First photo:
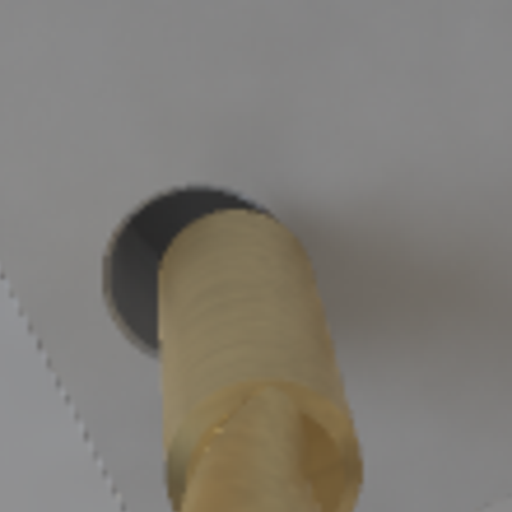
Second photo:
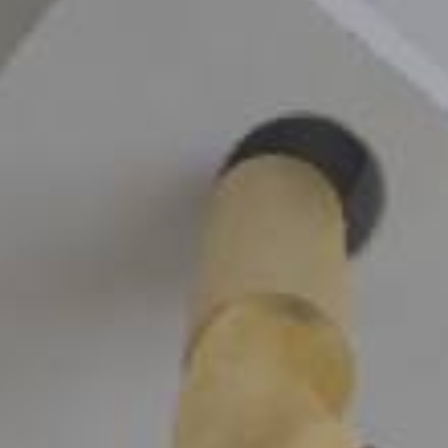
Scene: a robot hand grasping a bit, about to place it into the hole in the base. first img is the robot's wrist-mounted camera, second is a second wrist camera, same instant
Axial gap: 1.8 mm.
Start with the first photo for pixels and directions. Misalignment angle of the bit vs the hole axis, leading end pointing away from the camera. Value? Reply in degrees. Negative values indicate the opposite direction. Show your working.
If it were straight, the bit would be seen about 20° from end-on
It's seen about 17° from end-on
Its back end leans 20 - 17 = 3° nearer to the camera, so its leading end points further from the camera
Final answer: 3

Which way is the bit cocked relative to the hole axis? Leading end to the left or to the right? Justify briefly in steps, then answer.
Leading end at (234, 280)
30 mm back along its center line: (255, 416)
If it were straight, that would be at (232, 436)
The difference has a component of 22.3 px to the right
At about 15.28 px/mm, that's 22.3 / 15.28 = 1.5 mm
Its back end leans asin(1.5 / 30) = 3° that way, so its leading end points to the left
Final answer: left

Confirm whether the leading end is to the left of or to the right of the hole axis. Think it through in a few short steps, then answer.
Leading end at (234, 280), hole at (199, 278)
Gap along the axis ≈ 1.8 mm
Pushed straight in, it lands at (235, 273)
Its miss has a component of 35.4 px to the right
Scale that way ≈ 12.72 px/mm
Offset = 35.4 / 12.72 = 2.8 mm
Final answer: right

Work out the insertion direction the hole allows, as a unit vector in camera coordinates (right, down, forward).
[0.01, -0.24, 0.97]

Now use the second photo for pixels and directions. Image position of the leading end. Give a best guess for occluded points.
(273, 218)

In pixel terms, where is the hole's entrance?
(300, 196)

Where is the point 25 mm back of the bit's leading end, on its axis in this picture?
(270, 307)

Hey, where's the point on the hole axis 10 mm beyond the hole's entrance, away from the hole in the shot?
(303, 220)

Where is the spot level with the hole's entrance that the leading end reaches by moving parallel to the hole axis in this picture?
(273, 214)

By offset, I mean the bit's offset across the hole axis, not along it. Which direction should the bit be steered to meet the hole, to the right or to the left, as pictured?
It should be steered to the right.

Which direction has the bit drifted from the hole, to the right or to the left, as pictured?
It has drifted to the left.
